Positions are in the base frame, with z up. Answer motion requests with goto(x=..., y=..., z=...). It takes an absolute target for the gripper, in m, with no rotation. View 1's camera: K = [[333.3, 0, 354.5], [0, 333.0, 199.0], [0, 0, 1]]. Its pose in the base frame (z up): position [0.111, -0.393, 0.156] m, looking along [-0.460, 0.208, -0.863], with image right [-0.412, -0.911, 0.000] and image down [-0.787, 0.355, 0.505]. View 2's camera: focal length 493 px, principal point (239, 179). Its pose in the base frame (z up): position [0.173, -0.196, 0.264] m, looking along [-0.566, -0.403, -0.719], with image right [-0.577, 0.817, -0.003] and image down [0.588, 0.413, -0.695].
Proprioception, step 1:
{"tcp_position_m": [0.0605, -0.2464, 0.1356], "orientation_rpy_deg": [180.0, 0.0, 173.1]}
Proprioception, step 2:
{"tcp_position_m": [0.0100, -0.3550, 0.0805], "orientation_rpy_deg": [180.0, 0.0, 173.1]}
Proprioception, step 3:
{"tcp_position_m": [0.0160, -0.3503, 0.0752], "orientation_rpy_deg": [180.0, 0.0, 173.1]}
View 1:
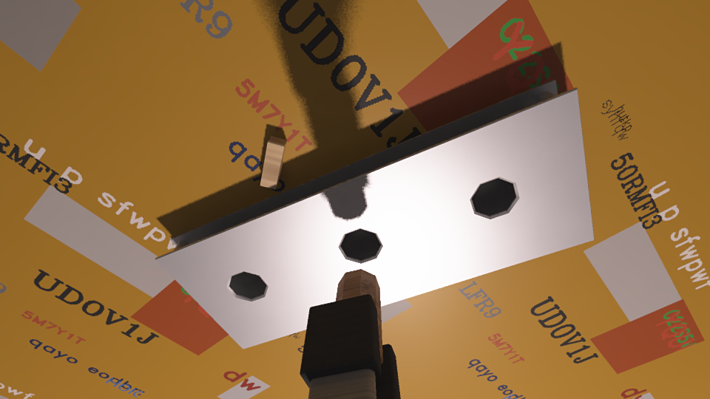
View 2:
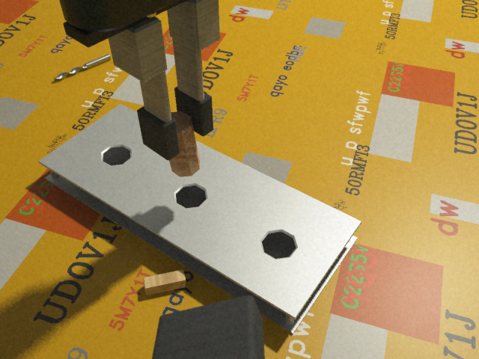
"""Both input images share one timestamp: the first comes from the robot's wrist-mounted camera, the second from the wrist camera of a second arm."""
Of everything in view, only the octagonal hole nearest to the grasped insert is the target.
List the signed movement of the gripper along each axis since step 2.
[0.0060, 0.0047, -0.0053]

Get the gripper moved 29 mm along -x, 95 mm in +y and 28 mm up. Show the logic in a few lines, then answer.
Now at [0.0160, -0.3503, 0.0752]
Move by [-0.0290, 0.0950, 0.0280]
x: 0.0160 - 0.0290 = -0.0130
y: -0.3503 + 0.0950 = -0.2553
z: 0.0752 + 0.0280 = 0.1032
Final answer: goto(x=-0.0130, y=-0.2553, z=0.1032)

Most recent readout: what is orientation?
[180.0, 0.0, 173.1]

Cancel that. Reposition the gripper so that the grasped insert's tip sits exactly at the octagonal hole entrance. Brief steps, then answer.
Now at [0.0160, -0.3503, 0.0752]
Move by [-0.0018, -0.0005, -0.0289]
x: 0.0160 - 0.0018 = 0.0142
y: -0.3503 - 0.0005 = -0.3508
z: 0.0752 - 0.0289 = 0.0463
Final answer: goto(x=0.0142, y=-0.3508, z=0.0463)
